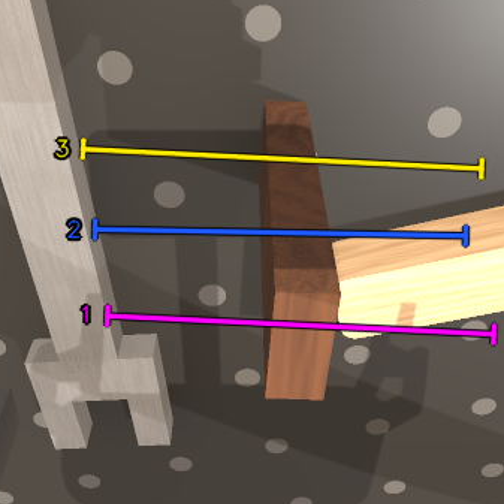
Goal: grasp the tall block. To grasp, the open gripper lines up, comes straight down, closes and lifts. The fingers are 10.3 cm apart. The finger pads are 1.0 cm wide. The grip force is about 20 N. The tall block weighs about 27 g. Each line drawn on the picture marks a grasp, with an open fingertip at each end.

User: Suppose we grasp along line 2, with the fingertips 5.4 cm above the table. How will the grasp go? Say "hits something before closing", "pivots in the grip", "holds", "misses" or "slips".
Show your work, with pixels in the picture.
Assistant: Open fingertips: [95, 229] and [465, 235]
Way in: clear.
The fingers overlap it by 4.5 cm from their tips.
Width at the pads: 1.4 cm
Once gripped, the pads press on it head-on.
Weight: about 27 g
Center of mass: [289, 225], 0.0 cm horizontally from the middle of where it's gripped
The pads can hold that.
Answer: holds
